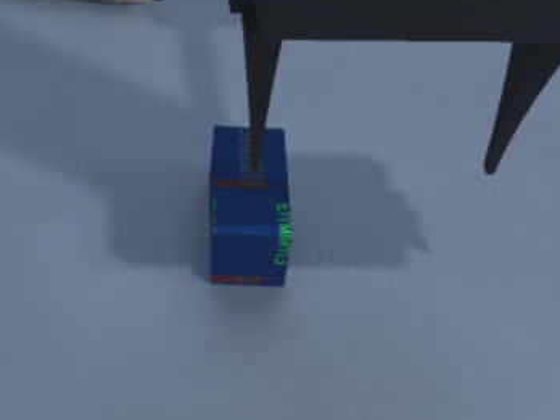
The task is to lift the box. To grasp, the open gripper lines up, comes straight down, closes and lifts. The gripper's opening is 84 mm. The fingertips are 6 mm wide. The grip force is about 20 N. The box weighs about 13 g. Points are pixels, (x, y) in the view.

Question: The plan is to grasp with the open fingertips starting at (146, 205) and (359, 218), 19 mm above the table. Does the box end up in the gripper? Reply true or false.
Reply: true
